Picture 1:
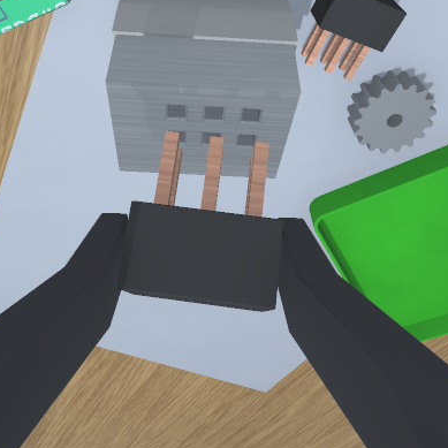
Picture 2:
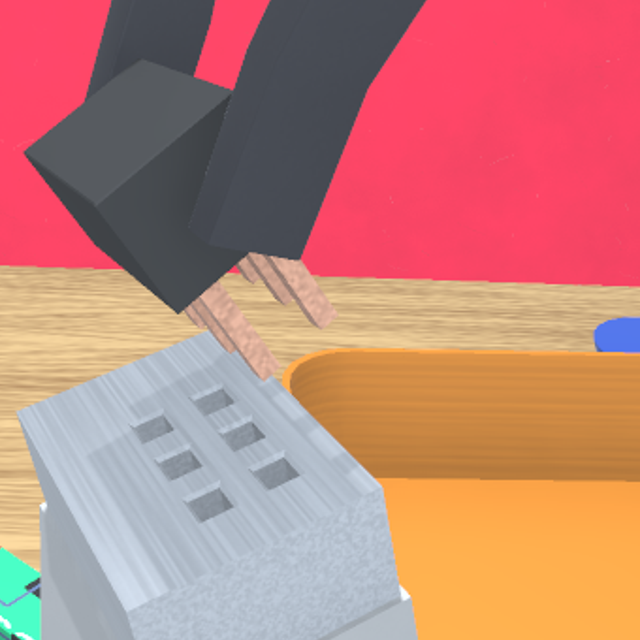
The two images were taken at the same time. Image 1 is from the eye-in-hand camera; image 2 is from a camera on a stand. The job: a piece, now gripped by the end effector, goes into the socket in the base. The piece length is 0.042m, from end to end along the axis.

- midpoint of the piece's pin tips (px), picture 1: (216, 147)
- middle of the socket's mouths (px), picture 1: (212, 127)
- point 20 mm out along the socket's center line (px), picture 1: (211, 175)
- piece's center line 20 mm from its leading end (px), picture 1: (207, 216)
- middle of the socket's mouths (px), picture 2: (212, 446)
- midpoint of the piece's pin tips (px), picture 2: (261, 319)
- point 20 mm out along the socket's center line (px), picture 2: (188, 349)
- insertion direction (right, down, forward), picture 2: [0.20, 0.89, 0.42]
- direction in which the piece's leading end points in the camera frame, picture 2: [0.53, 0.74, 0.41]
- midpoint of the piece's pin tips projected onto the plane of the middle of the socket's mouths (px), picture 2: (282, 417)
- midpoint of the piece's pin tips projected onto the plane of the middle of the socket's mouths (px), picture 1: (217, 98)

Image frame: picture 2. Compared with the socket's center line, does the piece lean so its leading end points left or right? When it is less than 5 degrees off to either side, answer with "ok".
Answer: right

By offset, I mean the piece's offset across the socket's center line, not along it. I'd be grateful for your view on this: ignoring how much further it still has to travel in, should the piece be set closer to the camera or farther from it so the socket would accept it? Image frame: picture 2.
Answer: closer

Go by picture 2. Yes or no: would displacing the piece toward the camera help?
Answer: Yes

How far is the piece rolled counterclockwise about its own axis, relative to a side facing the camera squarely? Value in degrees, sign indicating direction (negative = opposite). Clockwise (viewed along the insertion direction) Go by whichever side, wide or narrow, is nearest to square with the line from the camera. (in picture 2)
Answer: 9.9

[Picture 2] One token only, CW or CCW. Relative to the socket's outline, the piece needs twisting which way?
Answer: CW

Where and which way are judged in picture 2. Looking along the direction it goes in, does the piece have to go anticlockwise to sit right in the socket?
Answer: No

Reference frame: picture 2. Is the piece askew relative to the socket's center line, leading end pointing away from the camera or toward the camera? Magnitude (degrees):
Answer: 1.1 degrees away

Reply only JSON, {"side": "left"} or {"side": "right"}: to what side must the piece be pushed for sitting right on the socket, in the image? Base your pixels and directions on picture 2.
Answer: {"side": "left"}
